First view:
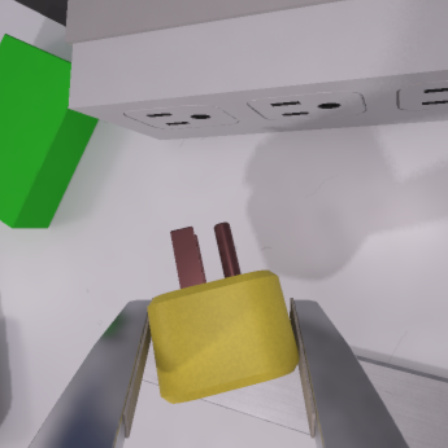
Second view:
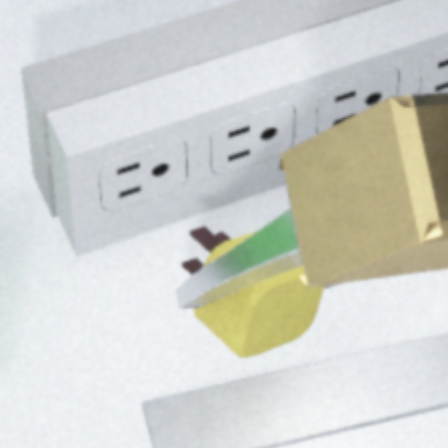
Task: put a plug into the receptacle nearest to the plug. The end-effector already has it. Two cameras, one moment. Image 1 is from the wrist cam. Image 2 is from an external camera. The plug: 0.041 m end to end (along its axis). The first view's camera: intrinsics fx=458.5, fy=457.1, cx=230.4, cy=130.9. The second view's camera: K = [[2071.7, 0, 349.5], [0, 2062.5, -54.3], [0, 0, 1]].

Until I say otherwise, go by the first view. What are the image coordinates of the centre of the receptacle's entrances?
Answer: [183, 118]

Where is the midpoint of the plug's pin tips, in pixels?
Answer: [201, 228]

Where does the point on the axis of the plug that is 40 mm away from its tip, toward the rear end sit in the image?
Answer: [232, 380]

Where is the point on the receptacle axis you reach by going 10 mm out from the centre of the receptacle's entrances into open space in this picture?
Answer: [182, 149]

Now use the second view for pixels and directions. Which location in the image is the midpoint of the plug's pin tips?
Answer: [204, 241]

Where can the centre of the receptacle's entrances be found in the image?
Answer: [143, 175]

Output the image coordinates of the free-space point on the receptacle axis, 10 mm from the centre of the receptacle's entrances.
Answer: [154, 197]

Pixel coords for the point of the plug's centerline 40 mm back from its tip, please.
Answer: [283, 312]

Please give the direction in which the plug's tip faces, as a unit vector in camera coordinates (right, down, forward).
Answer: [-0.66, -0.48, 0.57]

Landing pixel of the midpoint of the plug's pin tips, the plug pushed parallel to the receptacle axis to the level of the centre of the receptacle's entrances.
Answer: [165, 164]

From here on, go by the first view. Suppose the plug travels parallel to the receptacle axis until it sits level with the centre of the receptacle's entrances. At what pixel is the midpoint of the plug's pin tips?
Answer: [202, 114]

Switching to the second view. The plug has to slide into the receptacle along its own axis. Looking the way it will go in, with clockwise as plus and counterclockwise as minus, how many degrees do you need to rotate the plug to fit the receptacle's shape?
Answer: -20°

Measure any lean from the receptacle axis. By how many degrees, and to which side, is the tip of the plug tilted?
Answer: 17° to the left

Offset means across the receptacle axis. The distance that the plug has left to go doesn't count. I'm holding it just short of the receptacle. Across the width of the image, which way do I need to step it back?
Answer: To the left.

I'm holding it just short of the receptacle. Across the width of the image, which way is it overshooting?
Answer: To the right.

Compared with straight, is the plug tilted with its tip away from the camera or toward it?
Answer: It's tilted with its tip away from the camera.

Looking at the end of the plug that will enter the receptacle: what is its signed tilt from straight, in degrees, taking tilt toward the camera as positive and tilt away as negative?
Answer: -2°

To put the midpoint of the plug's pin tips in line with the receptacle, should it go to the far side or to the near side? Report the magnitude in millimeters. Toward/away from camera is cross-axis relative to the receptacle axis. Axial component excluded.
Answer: far side, 0.1 mm

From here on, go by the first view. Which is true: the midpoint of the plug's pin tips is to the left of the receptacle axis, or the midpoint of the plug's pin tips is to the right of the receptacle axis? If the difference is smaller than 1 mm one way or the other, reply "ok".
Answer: right

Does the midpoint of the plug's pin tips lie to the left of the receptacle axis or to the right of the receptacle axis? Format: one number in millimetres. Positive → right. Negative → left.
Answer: 6.0
